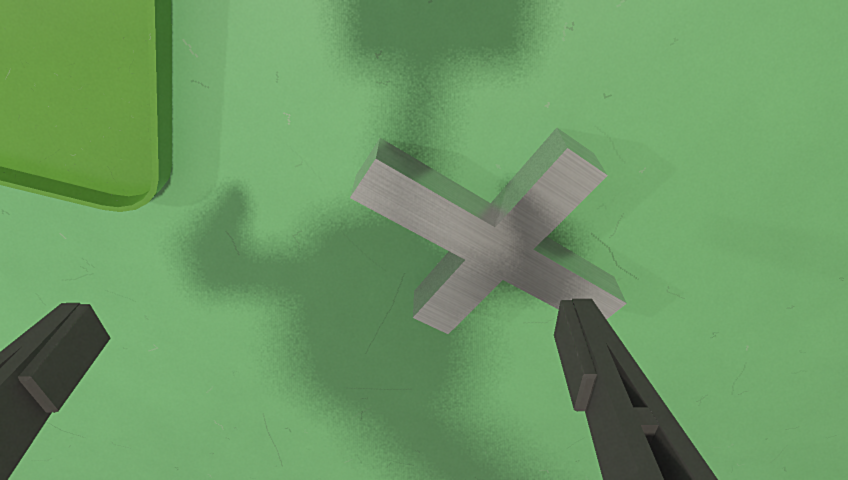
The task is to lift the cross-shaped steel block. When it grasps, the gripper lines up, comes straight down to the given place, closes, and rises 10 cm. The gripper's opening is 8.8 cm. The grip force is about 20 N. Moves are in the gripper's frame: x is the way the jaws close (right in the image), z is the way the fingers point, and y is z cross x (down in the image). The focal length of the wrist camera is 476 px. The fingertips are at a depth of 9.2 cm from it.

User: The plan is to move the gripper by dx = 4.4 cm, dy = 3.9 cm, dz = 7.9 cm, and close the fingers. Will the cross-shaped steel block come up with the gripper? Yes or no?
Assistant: Yes

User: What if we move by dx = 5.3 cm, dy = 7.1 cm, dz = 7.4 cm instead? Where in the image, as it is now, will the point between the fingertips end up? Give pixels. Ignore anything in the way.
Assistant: [515, 309]

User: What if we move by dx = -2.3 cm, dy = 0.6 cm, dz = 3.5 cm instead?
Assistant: [265, 237]

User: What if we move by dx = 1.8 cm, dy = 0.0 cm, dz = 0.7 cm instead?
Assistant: [418, 291]

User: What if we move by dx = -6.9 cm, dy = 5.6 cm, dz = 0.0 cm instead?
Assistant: [98, 468]
